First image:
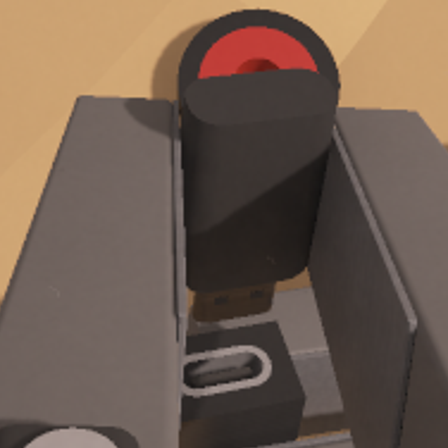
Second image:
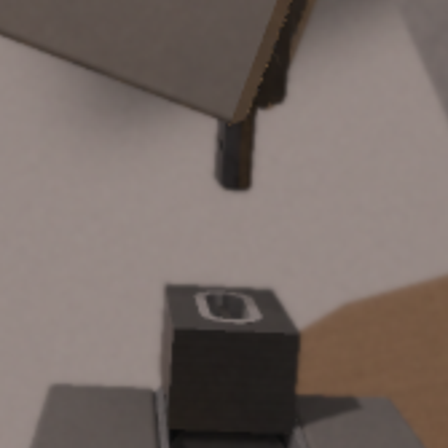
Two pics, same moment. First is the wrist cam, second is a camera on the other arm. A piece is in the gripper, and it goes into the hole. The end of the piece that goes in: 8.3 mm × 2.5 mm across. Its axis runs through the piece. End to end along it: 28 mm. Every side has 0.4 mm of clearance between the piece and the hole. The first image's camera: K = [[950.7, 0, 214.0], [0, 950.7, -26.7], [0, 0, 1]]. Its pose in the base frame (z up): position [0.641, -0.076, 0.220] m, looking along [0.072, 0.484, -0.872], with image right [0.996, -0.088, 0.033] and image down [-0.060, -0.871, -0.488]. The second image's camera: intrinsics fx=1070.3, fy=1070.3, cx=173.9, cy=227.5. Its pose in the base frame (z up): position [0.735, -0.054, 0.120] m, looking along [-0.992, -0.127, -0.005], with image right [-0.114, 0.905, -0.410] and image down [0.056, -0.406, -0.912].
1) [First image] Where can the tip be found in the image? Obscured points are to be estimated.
x=232, y=309
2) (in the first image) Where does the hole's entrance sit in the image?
x=222, y=370
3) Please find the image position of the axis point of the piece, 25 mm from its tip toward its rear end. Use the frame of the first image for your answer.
x=258, y=118
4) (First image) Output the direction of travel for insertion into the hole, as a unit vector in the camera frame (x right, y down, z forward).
[-0.09, 0.85, 0.52]
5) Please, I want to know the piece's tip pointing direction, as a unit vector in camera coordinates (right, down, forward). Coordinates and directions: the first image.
[-0.08, 0.85, 0.52]
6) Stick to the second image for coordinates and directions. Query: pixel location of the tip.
x=231, y=185
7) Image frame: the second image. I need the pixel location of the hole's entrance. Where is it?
x=227, y=306
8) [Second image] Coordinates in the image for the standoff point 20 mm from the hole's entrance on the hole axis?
x=244, y=63
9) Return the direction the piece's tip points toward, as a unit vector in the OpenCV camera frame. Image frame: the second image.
[-0.06, 0.99, 0.16]
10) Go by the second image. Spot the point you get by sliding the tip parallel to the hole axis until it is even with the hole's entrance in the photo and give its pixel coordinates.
x=223, y=306
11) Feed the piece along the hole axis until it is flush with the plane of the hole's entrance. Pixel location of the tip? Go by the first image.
x=223, y=373
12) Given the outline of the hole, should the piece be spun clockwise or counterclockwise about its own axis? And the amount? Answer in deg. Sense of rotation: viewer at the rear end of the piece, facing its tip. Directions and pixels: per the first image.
0°
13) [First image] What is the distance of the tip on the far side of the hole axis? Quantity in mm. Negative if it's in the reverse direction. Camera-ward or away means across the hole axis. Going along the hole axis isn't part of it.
-0.3
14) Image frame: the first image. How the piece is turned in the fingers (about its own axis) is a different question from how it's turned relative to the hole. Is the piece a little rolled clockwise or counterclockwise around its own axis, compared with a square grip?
Counterclockwise
